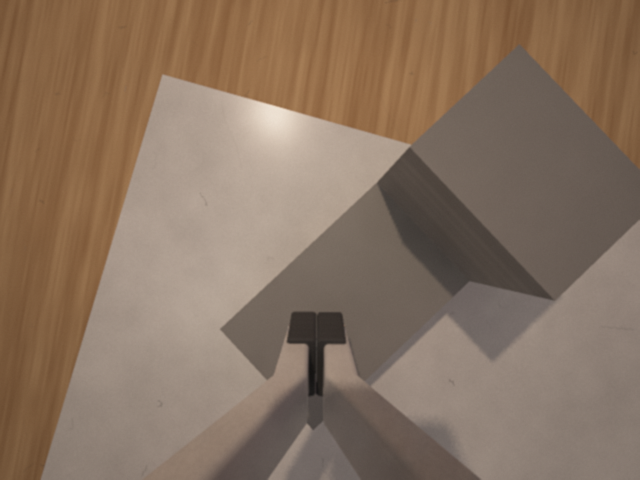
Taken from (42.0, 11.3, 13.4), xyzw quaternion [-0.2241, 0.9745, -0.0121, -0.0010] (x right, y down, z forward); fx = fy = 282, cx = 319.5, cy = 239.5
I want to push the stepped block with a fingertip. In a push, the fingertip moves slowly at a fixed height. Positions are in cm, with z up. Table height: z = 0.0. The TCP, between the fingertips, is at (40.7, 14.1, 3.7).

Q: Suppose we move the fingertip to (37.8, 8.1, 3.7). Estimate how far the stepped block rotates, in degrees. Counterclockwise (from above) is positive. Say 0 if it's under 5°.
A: 0
